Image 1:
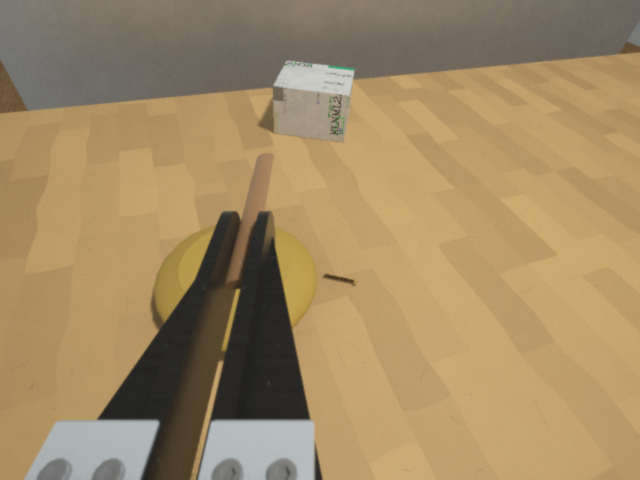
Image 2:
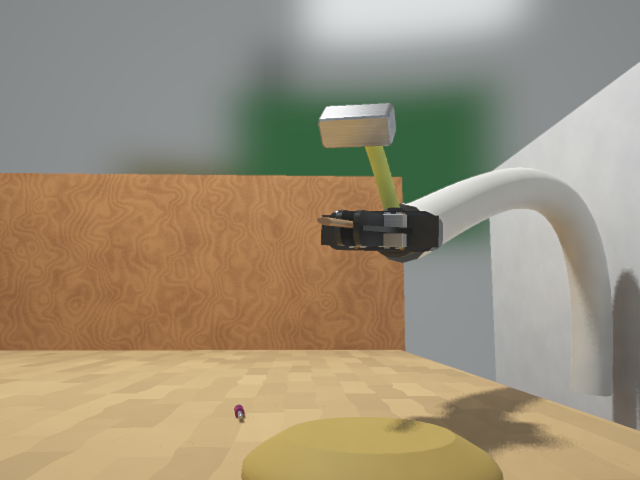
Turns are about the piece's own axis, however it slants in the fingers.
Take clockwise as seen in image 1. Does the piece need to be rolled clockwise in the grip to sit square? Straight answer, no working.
Yes

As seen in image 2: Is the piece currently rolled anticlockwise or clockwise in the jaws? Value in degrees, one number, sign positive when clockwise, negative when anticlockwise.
14

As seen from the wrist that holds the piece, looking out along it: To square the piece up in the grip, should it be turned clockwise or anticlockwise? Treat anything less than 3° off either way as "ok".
Clockwise

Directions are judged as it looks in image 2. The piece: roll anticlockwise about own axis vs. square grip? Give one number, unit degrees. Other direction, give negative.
-14
